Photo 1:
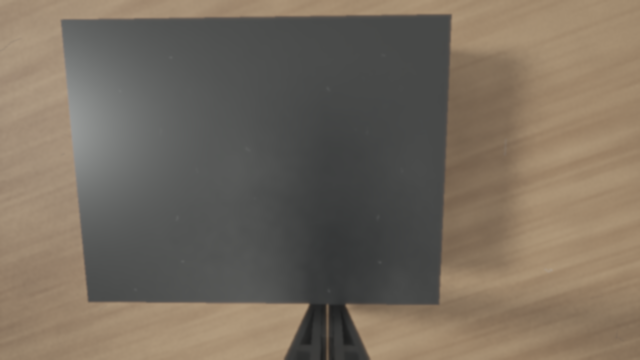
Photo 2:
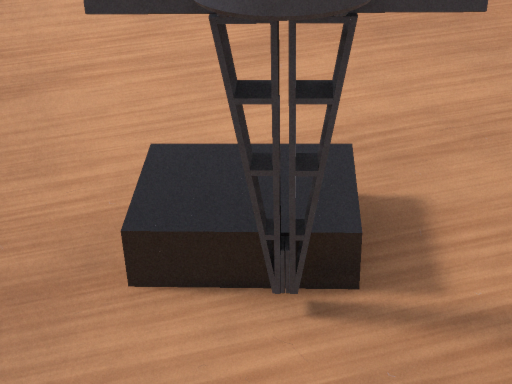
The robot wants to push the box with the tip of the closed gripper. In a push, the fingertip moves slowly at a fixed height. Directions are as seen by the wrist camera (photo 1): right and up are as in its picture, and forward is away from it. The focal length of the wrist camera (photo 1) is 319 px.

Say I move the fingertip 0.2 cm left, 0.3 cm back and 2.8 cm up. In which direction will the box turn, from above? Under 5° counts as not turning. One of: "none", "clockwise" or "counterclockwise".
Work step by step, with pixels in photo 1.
The push goes from [327, 311] to [322, 229].
In photo 1, it goes mostly up.
The center of mass is at [267, 164].
The push's line passes right of the center of mass.
Pushing up, right of the center of mass, turns it counterclockwise.
Answer: counterclockwise
